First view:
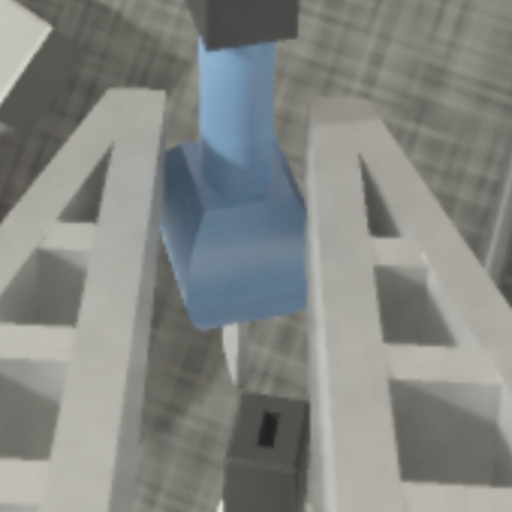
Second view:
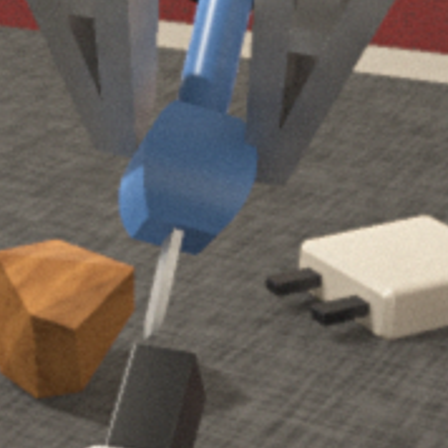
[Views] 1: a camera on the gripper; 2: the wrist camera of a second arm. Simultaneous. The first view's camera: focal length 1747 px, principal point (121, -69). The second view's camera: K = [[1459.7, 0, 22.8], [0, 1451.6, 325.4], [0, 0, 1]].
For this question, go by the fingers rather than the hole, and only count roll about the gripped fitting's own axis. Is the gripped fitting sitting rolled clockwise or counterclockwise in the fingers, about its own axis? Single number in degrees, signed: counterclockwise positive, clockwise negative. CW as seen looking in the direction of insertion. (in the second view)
+16
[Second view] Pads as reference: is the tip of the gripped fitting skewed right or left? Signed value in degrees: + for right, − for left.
+1
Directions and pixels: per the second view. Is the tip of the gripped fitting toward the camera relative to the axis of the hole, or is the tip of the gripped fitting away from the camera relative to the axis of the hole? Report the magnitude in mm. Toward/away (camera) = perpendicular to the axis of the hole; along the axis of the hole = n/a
1.9 mm away
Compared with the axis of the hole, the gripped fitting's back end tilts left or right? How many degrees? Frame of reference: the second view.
3 degrees left
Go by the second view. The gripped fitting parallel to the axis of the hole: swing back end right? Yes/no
yes
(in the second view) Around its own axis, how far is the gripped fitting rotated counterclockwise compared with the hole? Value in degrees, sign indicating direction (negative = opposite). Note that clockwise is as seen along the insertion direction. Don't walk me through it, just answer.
+24
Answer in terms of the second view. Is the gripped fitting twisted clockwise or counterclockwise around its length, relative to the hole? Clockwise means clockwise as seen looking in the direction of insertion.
counterclockwise
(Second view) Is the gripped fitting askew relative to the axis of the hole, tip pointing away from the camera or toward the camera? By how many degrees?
13 degrees away
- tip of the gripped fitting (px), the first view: (235, 377)
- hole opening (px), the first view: (269, 428)
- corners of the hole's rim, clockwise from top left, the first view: (266, 409), (280, 411), (272, 447), (257, 444)
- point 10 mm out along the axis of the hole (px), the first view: (274, 322)
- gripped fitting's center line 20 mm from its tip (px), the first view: (236, 193)
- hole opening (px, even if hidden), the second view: (171, 368)
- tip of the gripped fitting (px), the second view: (150, 337)
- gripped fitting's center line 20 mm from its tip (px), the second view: (193, 145)
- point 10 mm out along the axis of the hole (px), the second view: (196, 278)
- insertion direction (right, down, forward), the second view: [-0.28, 0.85, -0.45]
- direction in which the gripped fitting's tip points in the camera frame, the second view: [-0.23, 0.94, -0.25]
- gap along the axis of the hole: 3.6 mm
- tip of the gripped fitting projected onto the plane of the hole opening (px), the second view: (141, 370)
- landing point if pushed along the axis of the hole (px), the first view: (234, 413)
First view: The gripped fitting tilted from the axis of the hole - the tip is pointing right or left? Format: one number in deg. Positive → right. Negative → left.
+1
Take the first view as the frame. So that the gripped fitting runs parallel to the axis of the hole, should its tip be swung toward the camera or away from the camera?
toward
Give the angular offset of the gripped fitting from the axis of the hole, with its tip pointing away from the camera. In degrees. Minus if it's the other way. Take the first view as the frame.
+13
